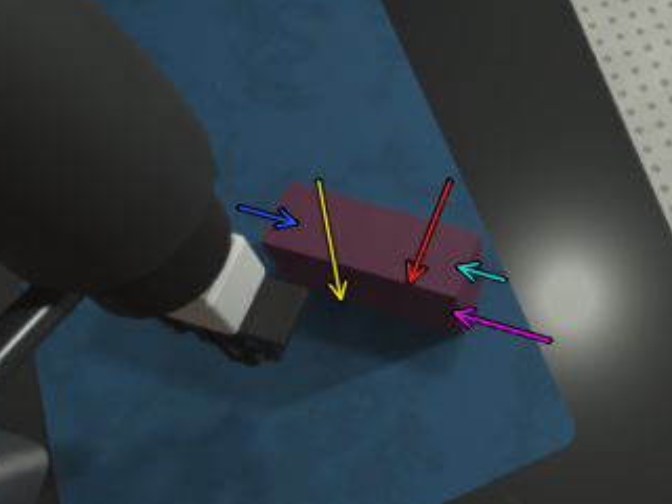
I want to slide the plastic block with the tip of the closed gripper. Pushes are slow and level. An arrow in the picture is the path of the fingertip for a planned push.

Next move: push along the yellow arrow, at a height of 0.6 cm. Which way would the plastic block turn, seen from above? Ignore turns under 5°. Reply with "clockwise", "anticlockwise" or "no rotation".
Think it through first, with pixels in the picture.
The push goes from (318, 180) to (340, 299).
In the picture, it goes mostly down.
The center of mass is at (378, 258). Projected to the push's height, it's at (384, 274).
The push's line passes left of the center of mass.
Pushing down, left of the center of mass, turns it counterclockwise.
Answer: anticlockwise
